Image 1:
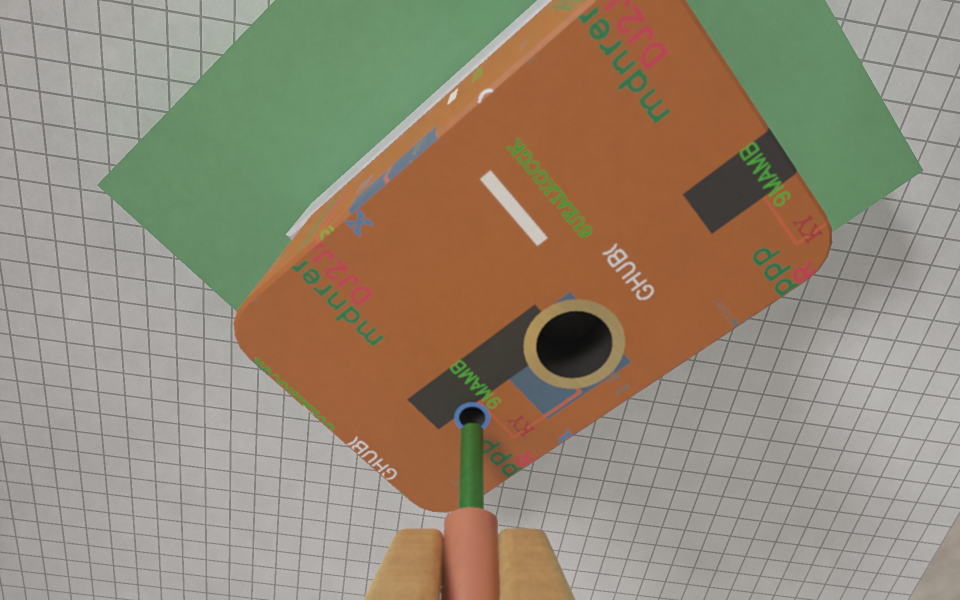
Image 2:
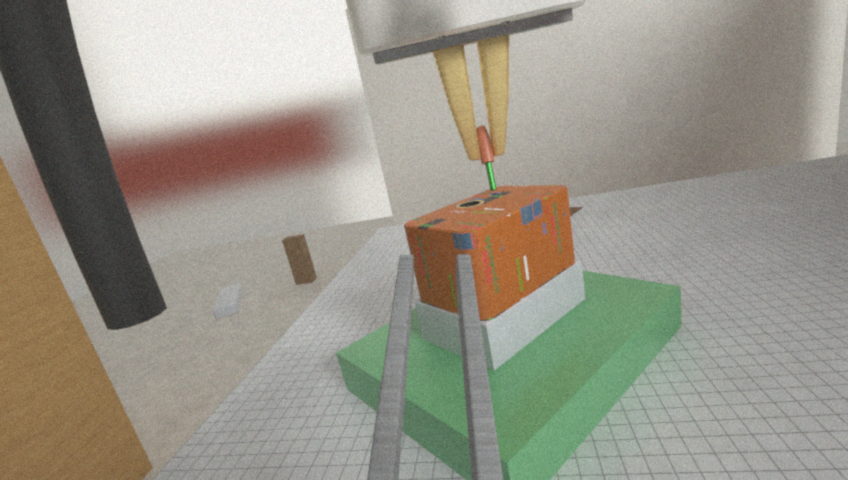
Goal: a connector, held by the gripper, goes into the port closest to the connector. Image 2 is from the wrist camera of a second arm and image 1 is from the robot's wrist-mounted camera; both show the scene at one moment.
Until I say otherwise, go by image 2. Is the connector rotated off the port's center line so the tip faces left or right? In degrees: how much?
right, 2.5°
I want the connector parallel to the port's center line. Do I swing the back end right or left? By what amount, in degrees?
right, 2.5°
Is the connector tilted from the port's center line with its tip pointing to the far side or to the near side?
near side
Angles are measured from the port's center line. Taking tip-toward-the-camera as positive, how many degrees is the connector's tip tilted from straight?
17.4 degrees
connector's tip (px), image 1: [472, 427]
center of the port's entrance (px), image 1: [472, 417]
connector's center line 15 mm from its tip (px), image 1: [471, 504]
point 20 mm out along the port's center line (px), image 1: [470, 494]
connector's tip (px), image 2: [493, 190]
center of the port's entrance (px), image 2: [494, 194]
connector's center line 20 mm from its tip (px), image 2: [487, 159]
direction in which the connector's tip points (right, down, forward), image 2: [0.19, 0.98, -0.02]
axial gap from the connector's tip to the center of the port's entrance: 0.0022 m
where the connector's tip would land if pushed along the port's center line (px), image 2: [494, 193]
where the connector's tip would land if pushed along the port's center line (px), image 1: [472, 420]
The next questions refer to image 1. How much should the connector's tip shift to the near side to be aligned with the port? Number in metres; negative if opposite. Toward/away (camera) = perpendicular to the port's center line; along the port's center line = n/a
0.0006
